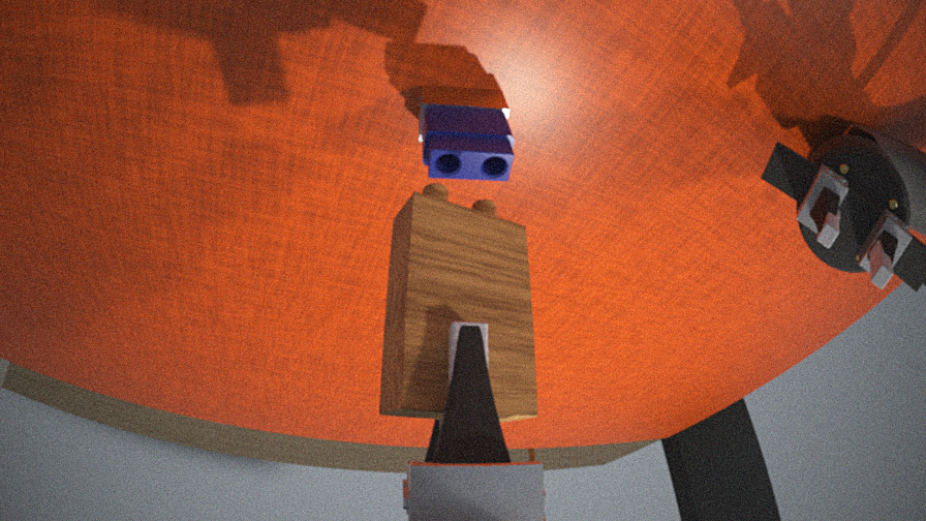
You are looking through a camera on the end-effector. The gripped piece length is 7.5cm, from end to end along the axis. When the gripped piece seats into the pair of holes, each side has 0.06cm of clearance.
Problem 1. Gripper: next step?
Tilt the gripped piece's rear end 7° to the right and 12° nearer to the camera, pivoting on its tip. Roll it 21° anticlockwise, as seen from its rear end. Shift the gripped piece 6 mm to the right and 8 mm further from the camera. Then slide it straight in.
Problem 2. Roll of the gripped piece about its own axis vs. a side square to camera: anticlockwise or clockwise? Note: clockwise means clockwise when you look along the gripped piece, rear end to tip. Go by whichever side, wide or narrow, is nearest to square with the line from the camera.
clockwise
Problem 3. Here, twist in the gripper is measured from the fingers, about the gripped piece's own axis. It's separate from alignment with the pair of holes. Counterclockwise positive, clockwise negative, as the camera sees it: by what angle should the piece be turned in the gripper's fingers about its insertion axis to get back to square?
21°
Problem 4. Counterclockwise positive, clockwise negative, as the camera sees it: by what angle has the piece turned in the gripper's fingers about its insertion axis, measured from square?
-21°
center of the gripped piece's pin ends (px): (460, 197)
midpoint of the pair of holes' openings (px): (471, 166)
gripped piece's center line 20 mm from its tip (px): (460, 246)
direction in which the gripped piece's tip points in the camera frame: [0.00, -0.89, 0.46]
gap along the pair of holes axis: 27 mm
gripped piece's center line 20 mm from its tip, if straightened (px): (466, 238)
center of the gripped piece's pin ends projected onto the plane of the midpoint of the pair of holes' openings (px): (454, 154)
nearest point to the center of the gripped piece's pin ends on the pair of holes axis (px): (479, 210)
